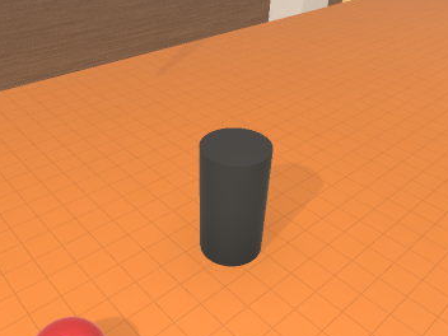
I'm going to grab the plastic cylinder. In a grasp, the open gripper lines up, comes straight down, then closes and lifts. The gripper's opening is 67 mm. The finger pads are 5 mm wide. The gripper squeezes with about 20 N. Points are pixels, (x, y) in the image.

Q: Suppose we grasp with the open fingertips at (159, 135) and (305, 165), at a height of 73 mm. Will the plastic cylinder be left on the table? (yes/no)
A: yes
